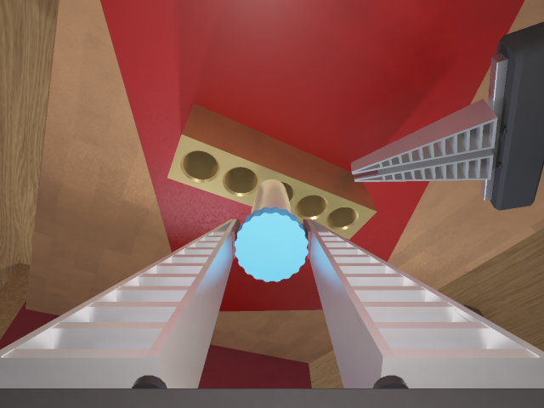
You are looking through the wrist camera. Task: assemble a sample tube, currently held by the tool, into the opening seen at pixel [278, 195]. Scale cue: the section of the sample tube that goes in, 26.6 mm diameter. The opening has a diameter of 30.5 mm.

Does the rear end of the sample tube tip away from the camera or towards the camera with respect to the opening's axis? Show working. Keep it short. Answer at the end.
If it were straight, the sample tube would be seen about 40° from end-on
It's seen about 11° from end-on
Its rear end leans 40 - 11 = 29° towards the camera, so its tip points away from the camera
Answer: towards

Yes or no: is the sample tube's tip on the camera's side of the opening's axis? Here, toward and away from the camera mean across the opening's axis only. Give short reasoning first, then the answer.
Tip at (271, 193), opening at (278, 195)
Gap along the axis ≈ 16.7 mm
Pushed straight in, it lands at (270, 182)
Its miss has a component of 13.5 px towards the camera
Scale that way ≈ 0.82 px/mm
Offset = 13.5 / 0.82 = 16.5 mm
Answer: yes
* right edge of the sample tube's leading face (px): (285, 192)
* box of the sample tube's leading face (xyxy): [258, 180, 285, 206]
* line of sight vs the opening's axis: 40 degrees
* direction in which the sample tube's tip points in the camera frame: [0.00, -0.22, 0.97]
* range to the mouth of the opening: 27.7 cm
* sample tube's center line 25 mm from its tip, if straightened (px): (273, 213)
